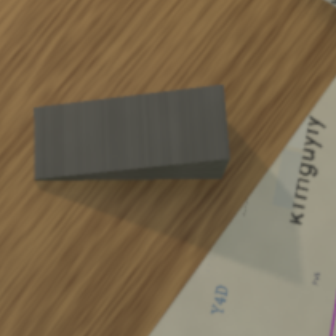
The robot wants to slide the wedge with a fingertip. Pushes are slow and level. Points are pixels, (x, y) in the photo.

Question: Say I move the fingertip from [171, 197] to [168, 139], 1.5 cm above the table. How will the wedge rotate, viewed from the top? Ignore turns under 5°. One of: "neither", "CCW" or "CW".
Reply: CCW

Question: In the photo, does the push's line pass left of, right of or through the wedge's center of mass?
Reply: Right of it

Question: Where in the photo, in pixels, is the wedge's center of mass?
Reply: [153, 136]
